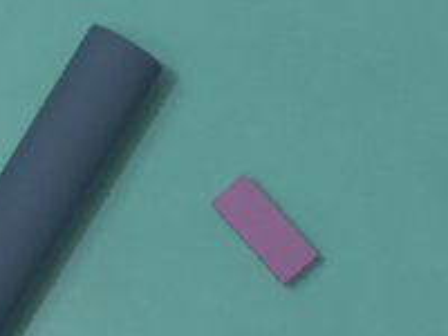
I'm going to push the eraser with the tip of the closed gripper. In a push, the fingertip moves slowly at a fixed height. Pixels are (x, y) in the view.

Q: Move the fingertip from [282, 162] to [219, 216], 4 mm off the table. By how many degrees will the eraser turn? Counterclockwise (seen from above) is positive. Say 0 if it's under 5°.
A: 50
